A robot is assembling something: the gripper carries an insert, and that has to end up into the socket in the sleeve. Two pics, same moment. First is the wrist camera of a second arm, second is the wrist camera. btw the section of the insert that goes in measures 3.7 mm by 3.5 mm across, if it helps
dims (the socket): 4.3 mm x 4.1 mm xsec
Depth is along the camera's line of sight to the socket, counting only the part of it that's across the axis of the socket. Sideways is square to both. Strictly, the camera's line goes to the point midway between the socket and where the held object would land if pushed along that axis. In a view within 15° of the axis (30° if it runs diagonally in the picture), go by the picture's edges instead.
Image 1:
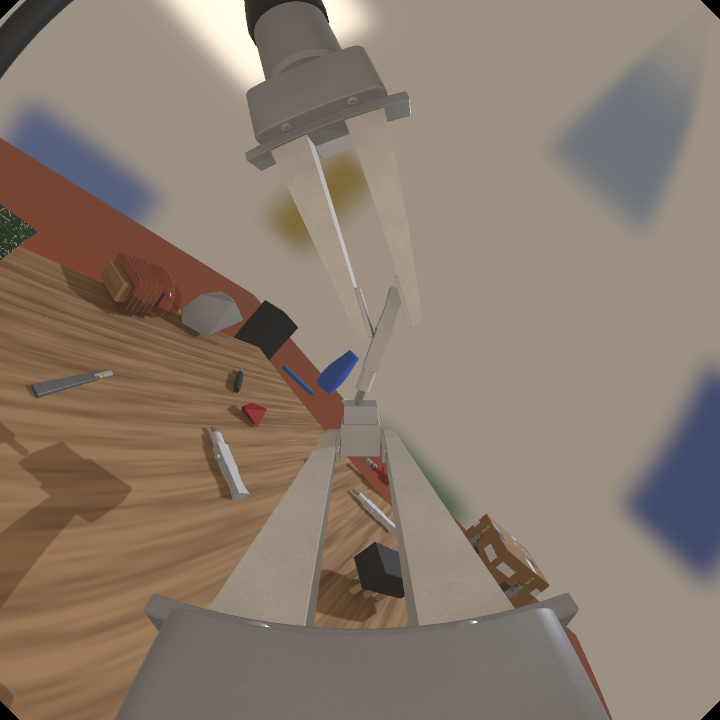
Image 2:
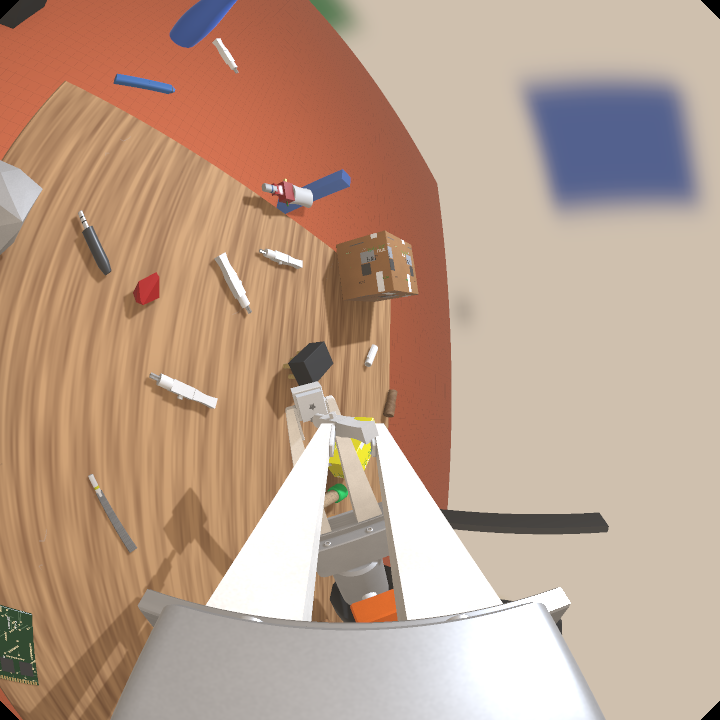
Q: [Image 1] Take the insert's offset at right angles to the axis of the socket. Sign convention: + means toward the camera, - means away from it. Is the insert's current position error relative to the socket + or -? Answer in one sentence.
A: The error is +.
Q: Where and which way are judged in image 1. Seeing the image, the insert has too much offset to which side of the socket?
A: The left
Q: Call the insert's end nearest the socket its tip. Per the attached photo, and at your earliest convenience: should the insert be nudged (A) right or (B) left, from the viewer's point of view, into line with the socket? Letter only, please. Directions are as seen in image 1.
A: A
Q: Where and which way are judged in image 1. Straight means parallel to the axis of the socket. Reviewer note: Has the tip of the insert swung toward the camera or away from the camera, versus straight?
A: The tip has swung 4° toward the camera.
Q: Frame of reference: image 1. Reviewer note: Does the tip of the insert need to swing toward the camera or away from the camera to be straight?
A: The tip needs to swing 4° away from the camera.
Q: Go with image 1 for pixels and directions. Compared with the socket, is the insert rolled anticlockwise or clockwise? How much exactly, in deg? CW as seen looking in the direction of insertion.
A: Unclear from this view: probably between 3° clockwise and 35° anticlockwise. A closer look or another angle would help.
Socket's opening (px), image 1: (360, 403)
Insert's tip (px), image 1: (356, 404)
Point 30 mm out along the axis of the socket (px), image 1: (360, 339)
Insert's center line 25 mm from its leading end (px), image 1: (375, 353)
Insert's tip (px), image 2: (312, 419)
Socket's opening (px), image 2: (312, 406)
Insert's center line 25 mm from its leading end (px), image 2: (334, 424)
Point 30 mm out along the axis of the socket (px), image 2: (321, 421)
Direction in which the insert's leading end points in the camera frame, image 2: [-0.57, 0.06, 0.82]
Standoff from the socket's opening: 0.001 m
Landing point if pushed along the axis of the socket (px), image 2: (312, 419)
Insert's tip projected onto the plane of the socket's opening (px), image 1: (356, 406)
